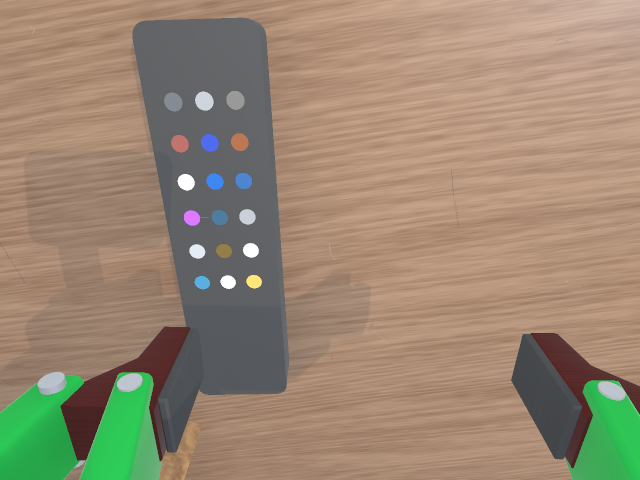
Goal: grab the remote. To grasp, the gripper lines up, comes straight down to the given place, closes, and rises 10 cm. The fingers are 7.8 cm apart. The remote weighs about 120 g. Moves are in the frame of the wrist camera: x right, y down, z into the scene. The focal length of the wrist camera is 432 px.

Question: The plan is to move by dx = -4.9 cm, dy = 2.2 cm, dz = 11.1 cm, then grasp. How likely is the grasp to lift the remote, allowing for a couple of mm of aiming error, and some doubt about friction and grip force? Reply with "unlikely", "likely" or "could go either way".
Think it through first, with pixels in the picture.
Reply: Open fingertips: (165, 338) and (319, 340)
Their height above the table: 1.4 cm
Way in: clear.
The fingers overlap it by 0.4 cm from their tips.
Width at the pads: 4.6 cm
Once gripped, the pads press on it head-on.
Weight: about 120 g
Center of mass: (227, 234), 5.6 cm horizontally from the middle of where it's gripped
The pads can hold that.
Answer: likely
